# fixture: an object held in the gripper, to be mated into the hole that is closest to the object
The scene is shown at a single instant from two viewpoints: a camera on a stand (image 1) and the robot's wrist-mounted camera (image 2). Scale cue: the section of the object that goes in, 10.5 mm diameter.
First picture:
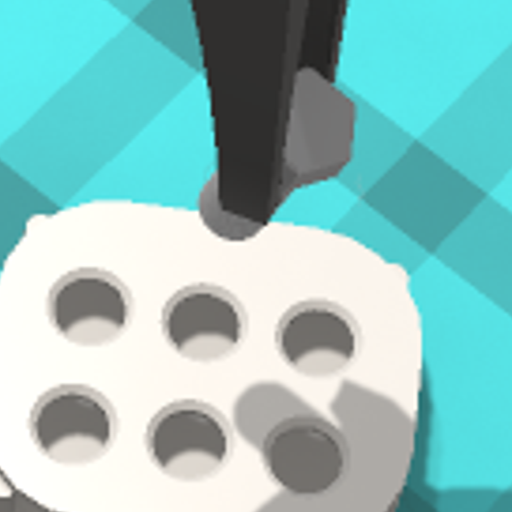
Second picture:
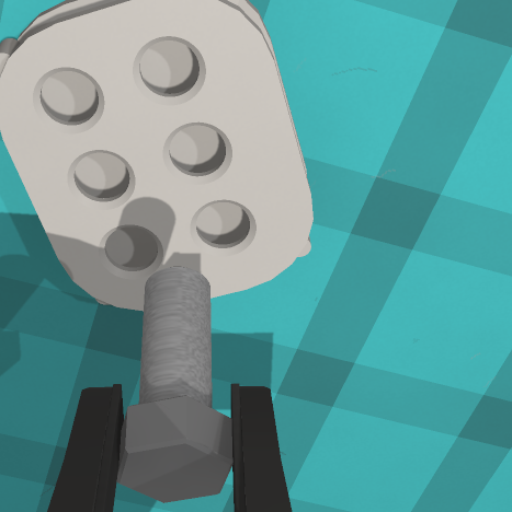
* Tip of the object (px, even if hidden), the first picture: [229, 211]
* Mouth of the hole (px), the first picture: [204, 322]
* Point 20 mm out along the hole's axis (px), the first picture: [215, 264]
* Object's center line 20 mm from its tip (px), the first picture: [272, 159]
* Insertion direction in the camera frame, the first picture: [-0.07, 0.51, 0.86]
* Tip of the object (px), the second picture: [177, 282]
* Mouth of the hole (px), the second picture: [197, 154]
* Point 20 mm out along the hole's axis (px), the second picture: [196, 203]
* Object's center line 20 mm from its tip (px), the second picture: [175, 384]
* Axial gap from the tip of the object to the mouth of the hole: 44 mm
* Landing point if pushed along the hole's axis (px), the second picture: [183, 159]
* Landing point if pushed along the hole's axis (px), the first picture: [204, 340]
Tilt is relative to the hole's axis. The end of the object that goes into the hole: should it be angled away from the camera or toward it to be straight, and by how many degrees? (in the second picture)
Away from the camera, 13.5°
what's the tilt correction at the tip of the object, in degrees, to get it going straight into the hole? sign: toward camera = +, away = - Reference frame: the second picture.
-13.5°
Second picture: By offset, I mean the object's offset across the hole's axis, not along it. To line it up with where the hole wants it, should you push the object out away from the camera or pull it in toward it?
Pull in
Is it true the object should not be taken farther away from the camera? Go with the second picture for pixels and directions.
Yes
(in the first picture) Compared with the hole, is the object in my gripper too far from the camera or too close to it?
It's too close to the camera.
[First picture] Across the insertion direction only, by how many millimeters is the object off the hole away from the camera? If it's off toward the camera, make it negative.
-3 mm
